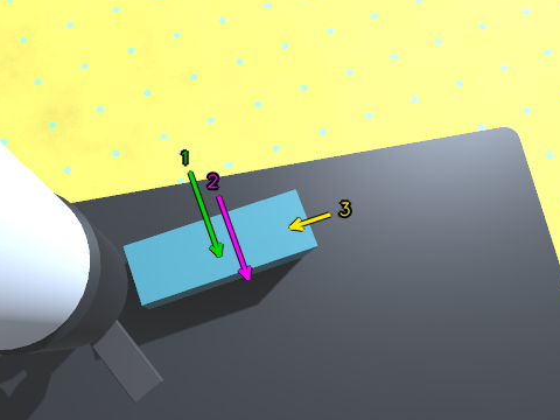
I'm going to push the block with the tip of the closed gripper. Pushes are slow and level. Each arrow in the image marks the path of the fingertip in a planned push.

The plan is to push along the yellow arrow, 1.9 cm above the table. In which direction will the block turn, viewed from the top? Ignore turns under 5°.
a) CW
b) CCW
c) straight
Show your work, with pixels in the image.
The push goes from (329, 214) to (291, 227).
In the image, it goes mostly left.
The center of mass is at (219, 251).
The push's line passes through the center of mass.
Pushing left, through the center of mass, slides it with almost no turn.
Answer: c
